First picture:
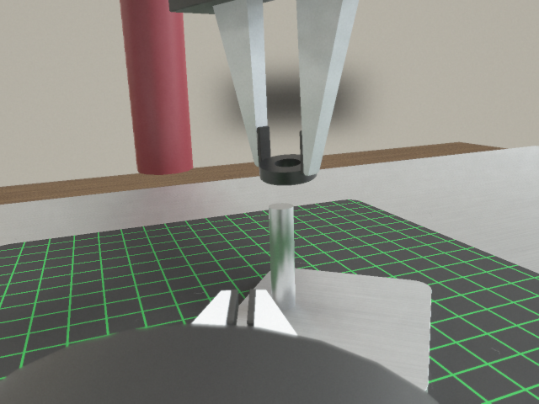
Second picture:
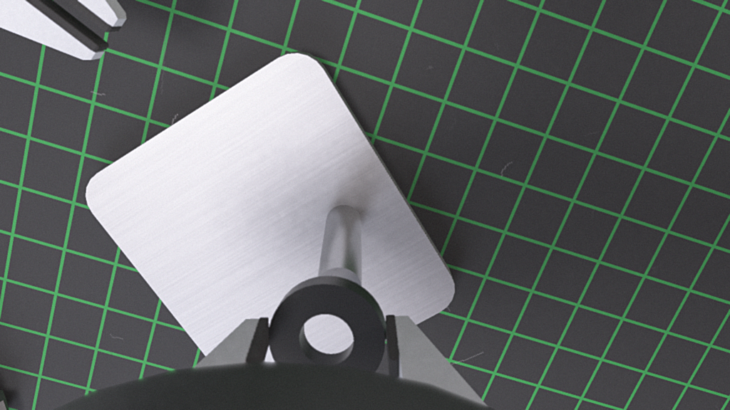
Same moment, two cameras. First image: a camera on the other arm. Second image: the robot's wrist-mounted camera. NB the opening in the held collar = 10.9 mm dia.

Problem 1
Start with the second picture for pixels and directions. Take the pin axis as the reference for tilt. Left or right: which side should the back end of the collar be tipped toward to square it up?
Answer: Right
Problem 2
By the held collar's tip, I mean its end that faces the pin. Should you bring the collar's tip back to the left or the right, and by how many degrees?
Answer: The left, 6°
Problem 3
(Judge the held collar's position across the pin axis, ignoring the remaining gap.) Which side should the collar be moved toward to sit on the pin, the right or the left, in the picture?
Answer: right
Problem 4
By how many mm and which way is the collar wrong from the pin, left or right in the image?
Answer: 1.2 mm left
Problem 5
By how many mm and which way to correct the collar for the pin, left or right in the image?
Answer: 1.2 mm right
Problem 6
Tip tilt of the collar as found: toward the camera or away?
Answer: As found, the tip is tilted 6° away from the camera.
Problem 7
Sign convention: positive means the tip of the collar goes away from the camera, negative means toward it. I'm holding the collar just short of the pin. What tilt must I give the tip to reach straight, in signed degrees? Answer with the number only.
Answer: -6
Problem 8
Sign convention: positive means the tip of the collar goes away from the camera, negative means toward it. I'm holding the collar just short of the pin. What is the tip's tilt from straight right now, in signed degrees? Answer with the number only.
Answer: 6
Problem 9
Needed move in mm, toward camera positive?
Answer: 3.3 mm
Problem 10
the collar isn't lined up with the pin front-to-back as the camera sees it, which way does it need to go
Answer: forward, toward the camera
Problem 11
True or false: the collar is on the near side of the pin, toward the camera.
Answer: False
